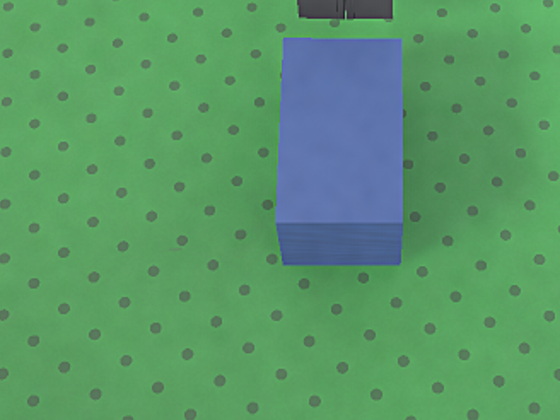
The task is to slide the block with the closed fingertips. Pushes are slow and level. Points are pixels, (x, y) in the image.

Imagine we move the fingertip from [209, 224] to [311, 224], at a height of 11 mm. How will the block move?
It slides, and turns counterclockwise by about 30° (seen from above).
